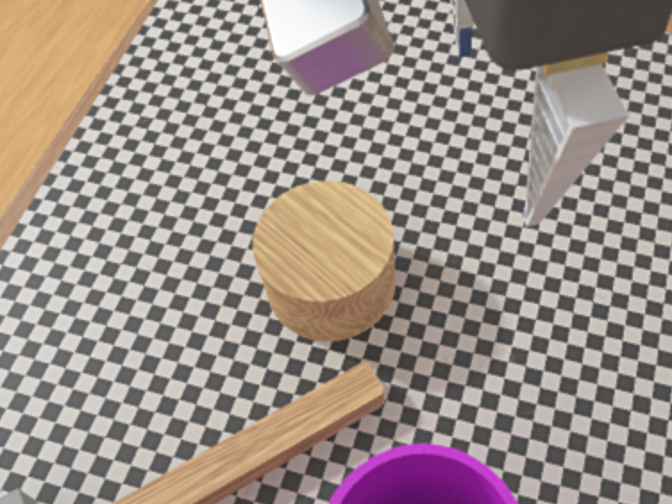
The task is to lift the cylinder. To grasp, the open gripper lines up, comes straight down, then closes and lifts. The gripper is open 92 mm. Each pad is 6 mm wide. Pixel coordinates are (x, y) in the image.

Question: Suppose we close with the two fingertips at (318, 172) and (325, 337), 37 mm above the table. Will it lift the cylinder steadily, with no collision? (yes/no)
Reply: yes
